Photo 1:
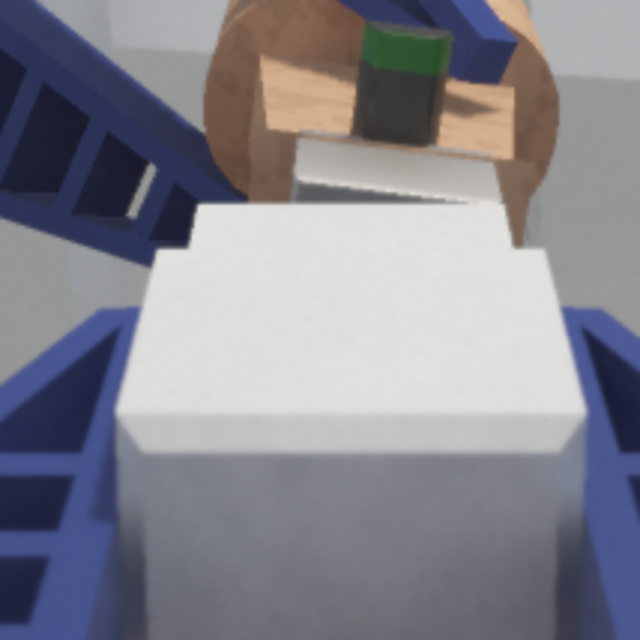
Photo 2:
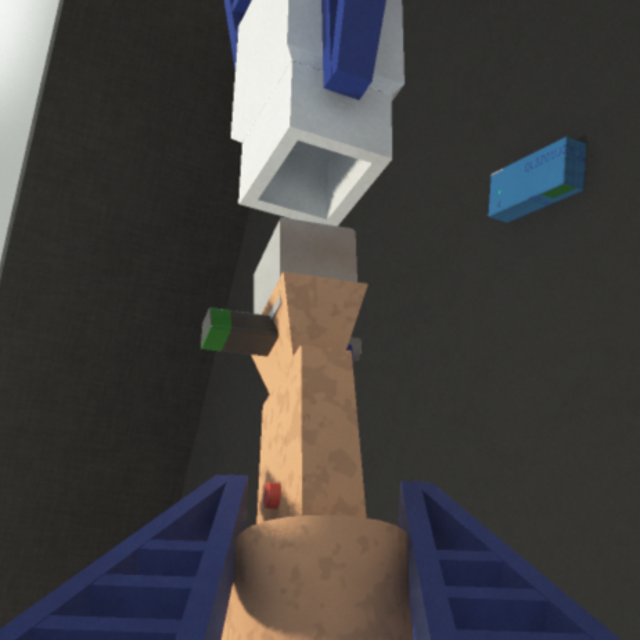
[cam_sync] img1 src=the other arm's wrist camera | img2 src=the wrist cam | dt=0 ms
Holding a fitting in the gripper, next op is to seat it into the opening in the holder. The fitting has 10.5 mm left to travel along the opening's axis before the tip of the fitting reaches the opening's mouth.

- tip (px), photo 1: [388, 264]
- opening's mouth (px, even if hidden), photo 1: [350, 320]
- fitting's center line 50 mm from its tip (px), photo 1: [380, 103]
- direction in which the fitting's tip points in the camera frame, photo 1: [0.00, 0.22, -0.98]
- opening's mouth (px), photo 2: [313, 182]
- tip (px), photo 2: [303, 249]
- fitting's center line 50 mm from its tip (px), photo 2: [307, 587]
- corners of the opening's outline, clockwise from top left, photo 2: [297, 140], [371, 163], [327, 219], [257, 199]
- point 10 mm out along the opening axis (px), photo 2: [311, 237]
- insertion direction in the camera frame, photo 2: [0.01, -0.89, 0.46]
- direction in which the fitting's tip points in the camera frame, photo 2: [-0.03, -0.90, 0.44]
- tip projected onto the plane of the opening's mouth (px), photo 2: [304, 191]
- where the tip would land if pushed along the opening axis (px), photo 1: [390, 317]
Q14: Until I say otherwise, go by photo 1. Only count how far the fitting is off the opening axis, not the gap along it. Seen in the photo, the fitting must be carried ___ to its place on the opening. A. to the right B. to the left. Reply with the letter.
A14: B
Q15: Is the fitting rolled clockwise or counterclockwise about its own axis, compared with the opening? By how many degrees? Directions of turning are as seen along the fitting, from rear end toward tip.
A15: counterclockwise, 7°
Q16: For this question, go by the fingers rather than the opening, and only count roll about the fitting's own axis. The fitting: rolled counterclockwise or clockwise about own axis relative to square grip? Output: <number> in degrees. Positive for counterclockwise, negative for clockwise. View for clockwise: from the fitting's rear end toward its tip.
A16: -17
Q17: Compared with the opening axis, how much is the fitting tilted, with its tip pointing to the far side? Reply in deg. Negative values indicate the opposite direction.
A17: -2
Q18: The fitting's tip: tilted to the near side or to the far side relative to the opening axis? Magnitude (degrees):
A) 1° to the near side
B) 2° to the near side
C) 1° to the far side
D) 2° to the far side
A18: B
